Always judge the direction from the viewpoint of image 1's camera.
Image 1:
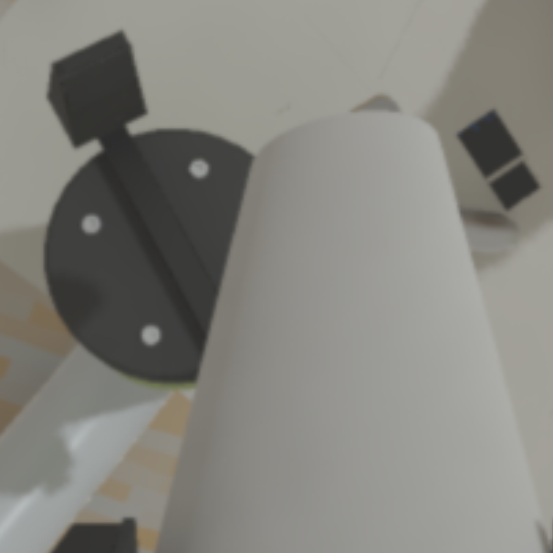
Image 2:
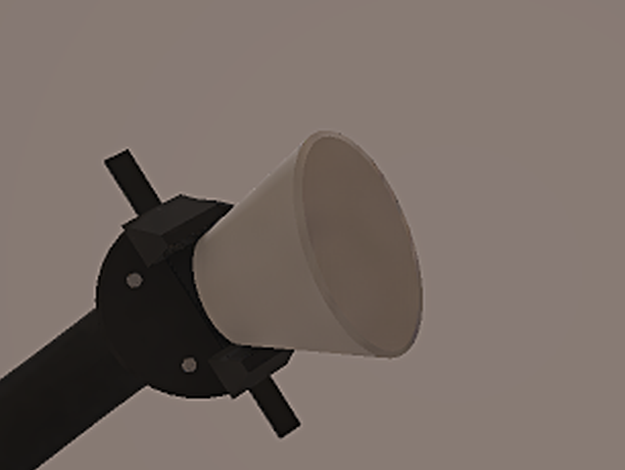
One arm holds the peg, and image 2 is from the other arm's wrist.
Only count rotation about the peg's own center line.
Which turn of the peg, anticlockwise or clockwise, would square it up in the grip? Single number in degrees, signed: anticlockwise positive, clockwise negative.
-11

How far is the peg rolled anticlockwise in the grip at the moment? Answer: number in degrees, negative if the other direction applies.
11
